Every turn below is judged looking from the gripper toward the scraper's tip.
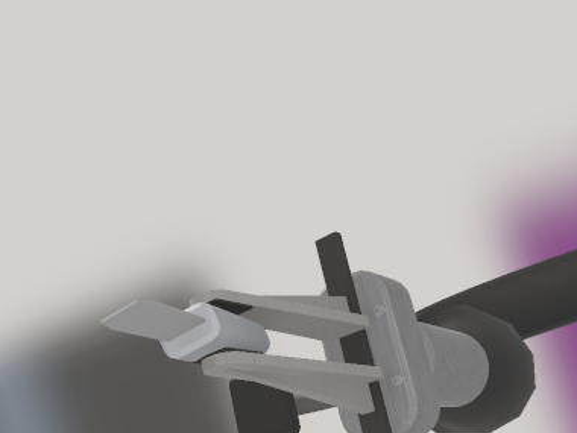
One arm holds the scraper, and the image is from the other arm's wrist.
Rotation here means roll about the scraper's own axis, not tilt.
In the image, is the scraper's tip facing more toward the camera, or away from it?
Toward
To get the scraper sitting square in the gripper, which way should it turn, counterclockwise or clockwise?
Counterclockwise
